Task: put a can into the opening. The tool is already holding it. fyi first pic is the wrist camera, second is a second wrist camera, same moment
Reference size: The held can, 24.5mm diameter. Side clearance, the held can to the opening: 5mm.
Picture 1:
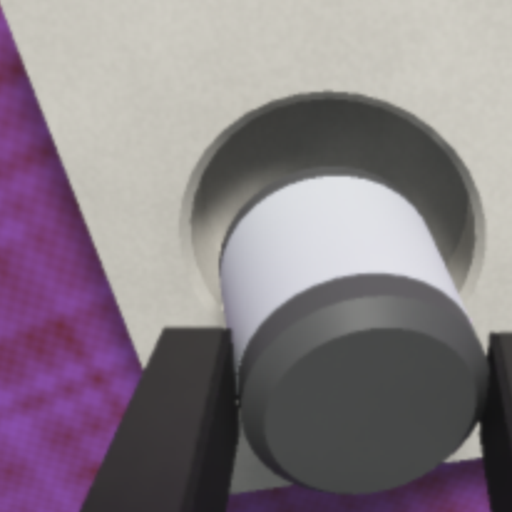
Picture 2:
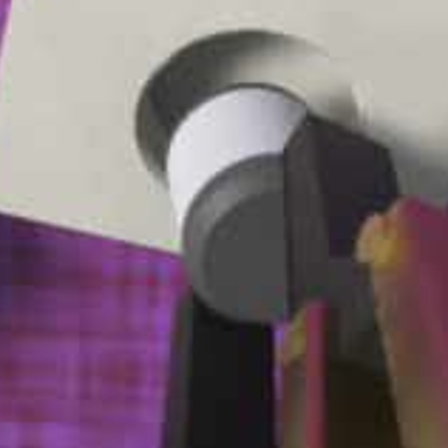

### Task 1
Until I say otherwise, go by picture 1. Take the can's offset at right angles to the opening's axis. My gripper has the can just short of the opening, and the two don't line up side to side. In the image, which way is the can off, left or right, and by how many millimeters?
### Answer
Left, 1 mm
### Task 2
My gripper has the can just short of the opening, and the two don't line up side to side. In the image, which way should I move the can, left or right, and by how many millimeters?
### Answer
Right, 1 mm
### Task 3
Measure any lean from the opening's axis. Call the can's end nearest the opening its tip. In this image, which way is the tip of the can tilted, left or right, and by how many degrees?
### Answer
Left, 11 degrees
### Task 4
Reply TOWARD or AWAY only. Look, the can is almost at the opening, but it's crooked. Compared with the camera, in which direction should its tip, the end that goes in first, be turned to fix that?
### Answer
AWAY
